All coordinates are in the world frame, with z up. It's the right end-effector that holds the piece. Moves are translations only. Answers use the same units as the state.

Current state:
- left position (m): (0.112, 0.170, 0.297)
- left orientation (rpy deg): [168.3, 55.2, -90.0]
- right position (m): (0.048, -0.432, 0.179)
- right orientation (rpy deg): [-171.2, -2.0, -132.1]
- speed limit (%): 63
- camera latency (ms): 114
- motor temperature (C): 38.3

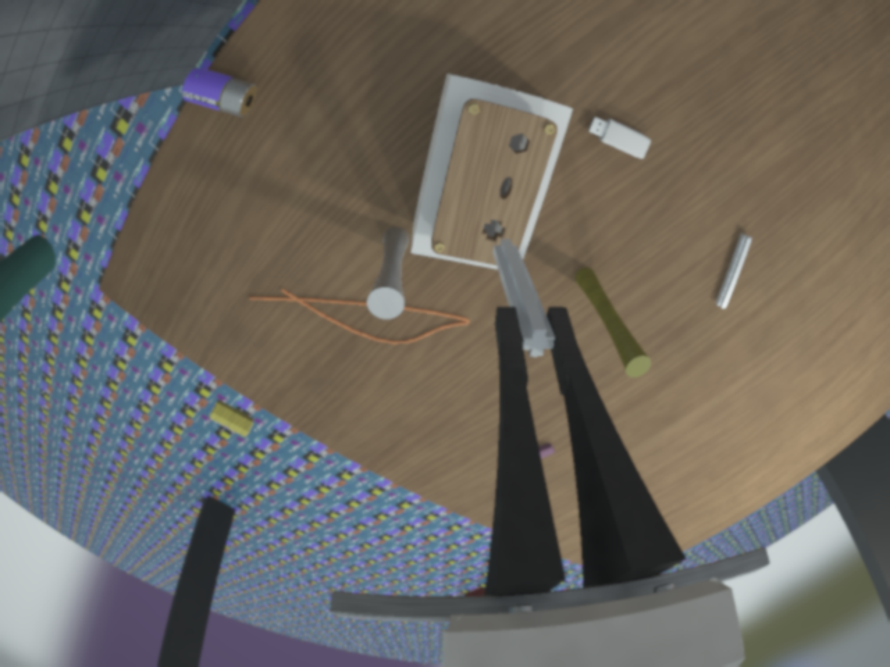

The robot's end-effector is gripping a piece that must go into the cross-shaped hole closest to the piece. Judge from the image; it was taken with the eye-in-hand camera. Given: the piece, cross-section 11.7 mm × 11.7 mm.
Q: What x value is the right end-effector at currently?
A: 0.048 m
